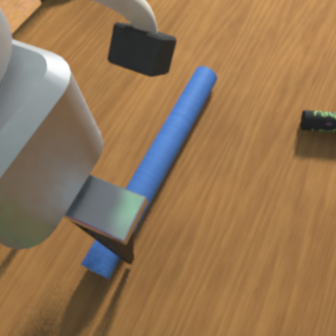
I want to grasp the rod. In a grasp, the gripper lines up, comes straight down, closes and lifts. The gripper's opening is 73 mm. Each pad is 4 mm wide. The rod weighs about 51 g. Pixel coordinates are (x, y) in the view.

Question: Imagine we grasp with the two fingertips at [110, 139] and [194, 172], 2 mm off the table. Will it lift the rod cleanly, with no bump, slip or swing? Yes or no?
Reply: Yes
